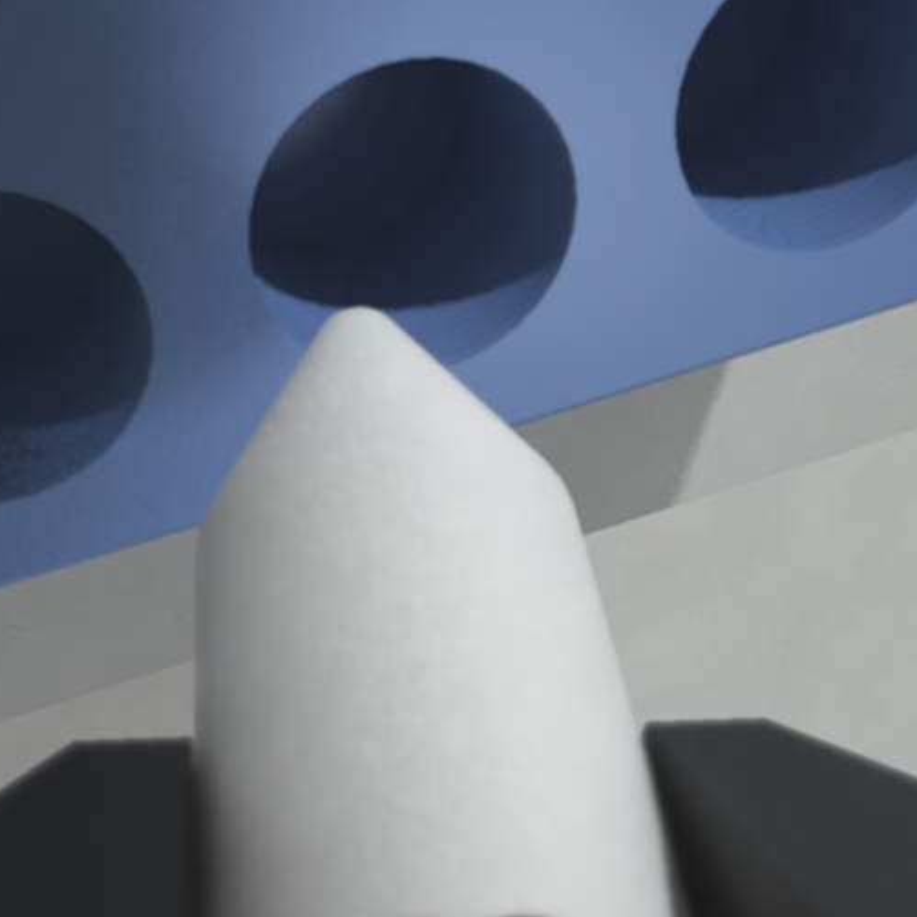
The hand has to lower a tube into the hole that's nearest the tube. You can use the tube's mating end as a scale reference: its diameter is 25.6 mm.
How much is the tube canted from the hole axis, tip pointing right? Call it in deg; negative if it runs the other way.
9.3
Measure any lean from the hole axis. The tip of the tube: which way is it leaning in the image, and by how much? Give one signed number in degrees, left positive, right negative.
-9.3°
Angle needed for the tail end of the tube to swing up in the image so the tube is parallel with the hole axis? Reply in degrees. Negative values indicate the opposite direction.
13.0
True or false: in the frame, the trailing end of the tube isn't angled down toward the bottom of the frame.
False
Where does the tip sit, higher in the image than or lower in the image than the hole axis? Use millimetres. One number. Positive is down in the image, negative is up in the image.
6
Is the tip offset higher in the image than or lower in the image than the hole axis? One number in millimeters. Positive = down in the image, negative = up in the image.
6
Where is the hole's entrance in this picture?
x=415, y=223
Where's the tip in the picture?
x=357, y=339
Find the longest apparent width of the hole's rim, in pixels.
343 px
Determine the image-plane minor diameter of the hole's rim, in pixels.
302 px
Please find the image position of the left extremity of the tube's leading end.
x=316, y=339
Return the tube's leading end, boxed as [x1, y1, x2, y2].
[316, 308, 397, 370]
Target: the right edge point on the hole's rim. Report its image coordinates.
x=576, y=212
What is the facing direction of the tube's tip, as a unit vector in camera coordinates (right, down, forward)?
[-0.02, -0.59, 0.81]
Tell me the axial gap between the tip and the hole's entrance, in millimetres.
8 mm
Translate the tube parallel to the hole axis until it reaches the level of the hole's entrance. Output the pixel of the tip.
x=332, y=299
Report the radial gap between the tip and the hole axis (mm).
9 mm
